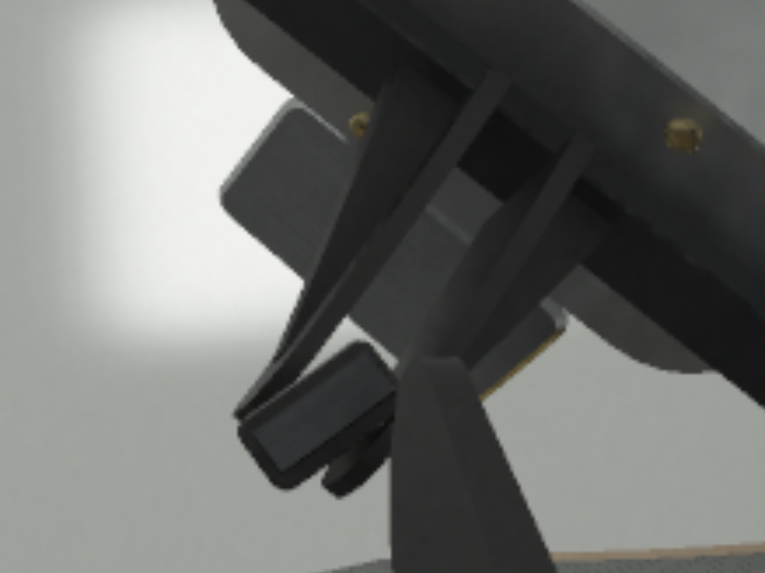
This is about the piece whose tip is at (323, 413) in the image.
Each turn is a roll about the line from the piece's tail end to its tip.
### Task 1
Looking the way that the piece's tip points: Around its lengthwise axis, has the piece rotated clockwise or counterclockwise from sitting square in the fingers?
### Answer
Counterclockwise
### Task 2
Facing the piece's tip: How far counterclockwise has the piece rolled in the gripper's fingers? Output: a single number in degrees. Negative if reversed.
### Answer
-15
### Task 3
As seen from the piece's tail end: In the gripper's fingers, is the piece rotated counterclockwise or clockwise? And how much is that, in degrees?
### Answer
15 degrees counterclockwise
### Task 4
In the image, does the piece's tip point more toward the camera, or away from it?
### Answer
Toward
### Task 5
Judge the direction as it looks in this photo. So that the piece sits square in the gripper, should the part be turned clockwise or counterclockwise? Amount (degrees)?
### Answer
15 degrees counterclockwise
